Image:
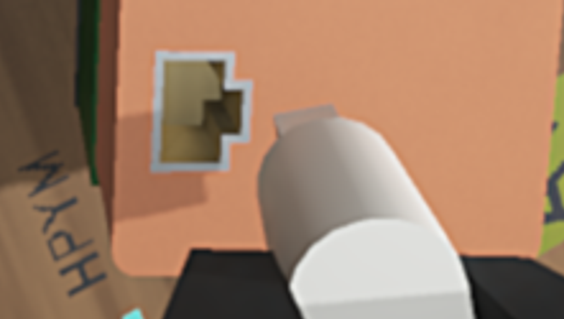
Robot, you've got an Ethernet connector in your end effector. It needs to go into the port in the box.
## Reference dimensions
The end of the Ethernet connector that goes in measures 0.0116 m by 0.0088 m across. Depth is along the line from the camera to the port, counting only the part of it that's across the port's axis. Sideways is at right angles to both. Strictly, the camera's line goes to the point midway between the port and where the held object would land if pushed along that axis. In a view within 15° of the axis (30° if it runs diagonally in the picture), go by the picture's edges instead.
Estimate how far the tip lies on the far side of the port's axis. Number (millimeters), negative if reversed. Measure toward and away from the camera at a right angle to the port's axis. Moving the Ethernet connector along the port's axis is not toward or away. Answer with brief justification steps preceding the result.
Tip at (311,158), port at (192,112)
Gap along the axis ≈ 7.6 mm
Pushed straight in, it lands at (295,137)
Its miss has a component of 75.7 px farther from the camera
Scale that way ≈ 8.32 px/mm
Offset = 75.7 / 8.32 = 9.1 mm
Final answer: 9.1
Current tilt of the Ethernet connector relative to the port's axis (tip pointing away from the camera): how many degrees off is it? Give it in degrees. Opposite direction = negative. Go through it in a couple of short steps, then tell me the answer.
Tip at (311,158)
30 mm back along its center line: (356,267)
If it were straight, that would be at (391,270)
The difference has a component of 20.0 px closer to the camera
At about 10.72 px/mm, that's 20.0 / 10.72 = 1.9 mm
Its tail end leans asin(1.9 / 30) = 4° that way, so its tip points farther from the camera
Final answer: 4
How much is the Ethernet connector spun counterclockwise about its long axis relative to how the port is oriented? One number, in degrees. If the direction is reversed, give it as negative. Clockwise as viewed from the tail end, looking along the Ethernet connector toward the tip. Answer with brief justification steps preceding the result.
Across its tip, its midline runs from (271,165) to (350,150)
Matched to the port, that would run from (270,157) to (351,159)
So it's rolled about 13° counterclockwise
Final answer: 13
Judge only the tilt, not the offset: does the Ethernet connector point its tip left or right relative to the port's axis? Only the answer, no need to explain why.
Right
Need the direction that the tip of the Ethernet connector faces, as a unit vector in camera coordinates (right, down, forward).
[-0.04, -0.16, 0.99]
